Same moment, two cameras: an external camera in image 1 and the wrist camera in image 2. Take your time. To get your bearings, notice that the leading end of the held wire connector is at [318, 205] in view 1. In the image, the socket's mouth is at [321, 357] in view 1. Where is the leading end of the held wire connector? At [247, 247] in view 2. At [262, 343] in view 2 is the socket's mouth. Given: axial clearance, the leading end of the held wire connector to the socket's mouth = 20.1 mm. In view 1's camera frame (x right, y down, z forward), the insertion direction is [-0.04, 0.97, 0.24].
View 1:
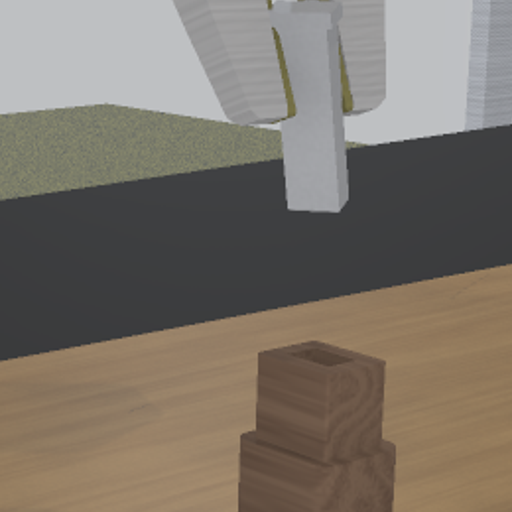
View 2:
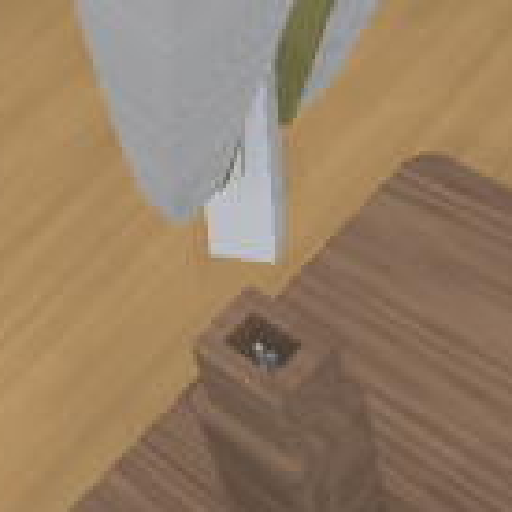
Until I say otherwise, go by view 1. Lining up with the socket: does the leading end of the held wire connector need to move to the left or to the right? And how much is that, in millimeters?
1 mm right

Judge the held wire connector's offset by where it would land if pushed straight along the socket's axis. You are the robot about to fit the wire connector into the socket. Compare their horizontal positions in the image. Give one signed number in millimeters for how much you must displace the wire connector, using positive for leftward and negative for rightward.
-1 mm

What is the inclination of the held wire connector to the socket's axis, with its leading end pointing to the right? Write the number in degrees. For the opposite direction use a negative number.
6

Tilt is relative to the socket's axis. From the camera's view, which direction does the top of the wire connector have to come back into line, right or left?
Right

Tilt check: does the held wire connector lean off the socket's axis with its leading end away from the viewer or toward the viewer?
away

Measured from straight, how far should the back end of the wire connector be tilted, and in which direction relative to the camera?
12°, away from the camera

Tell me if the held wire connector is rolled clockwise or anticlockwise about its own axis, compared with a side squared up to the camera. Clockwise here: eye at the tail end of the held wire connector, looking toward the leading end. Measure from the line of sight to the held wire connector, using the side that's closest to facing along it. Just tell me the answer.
clockwise

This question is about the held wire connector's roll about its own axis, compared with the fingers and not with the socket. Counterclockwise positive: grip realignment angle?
-28°

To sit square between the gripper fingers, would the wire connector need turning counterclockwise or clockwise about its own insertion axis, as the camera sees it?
Clockwise

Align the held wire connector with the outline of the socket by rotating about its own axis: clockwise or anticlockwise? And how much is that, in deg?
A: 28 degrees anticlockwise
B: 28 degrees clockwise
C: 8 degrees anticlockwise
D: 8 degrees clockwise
B

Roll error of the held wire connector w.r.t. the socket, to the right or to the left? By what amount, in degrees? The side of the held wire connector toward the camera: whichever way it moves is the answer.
28 degrees right
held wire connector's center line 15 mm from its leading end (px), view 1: [310, 96]
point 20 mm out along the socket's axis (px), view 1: [328, 208]
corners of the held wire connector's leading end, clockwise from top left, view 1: [298, 197], [349, 200], [339, 213], [288, 211]
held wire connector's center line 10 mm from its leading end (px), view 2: [242, 173]
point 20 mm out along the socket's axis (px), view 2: [235, 241]
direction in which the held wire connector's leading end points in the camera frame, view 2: [0.15, 0.81, 0.56]
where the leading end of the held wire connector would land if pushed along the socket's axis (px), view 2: [274, 350]
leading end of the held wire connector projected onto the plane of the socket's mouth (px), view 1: [312, 354]
